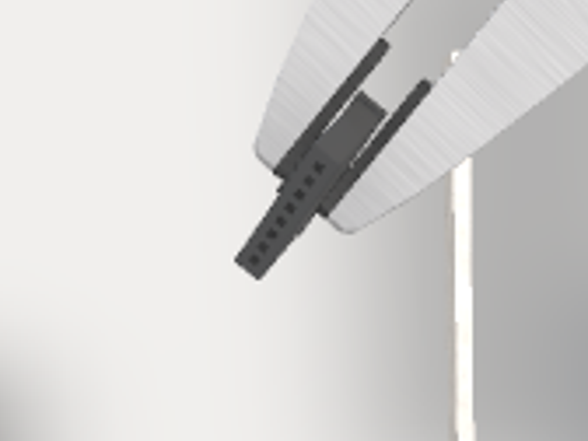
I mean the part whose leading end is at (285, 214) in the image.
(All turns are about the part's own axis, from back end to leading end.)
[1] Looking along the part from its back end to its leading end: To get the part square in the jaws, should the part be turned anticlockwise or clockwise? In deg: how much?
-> Anticlockwise, 3.4°
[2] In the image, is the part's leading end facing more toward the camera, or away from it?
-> Toward
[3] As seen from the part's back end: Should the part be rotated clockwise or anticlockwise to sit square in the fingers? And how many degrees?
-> Anticlockwise, 3.4°
